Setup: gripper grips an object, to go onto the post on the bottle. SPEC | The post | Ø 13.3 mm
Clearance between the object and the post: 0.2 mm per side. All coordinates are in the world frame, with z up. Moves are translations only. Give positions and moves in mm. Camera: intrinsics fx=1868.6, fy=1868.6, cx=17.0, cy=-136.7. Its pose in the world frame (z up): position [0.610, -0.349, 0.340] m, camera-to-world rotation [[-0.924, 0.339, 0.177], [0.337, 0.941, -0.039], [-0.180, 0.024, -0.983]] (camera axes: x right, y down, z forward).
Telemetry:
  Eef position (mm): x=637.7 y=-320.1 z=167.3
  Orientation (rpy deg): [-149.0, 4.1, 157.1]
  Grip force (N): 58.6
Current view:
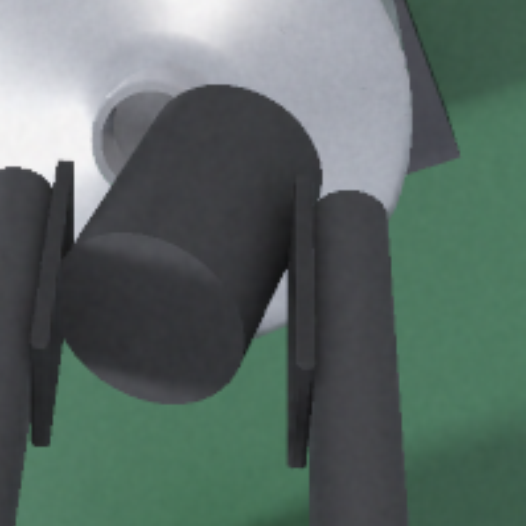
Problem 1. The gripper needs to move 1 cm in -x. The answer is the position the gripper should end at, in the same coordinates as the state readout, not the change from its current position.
x=627.7 y=-320.1 z=167.3
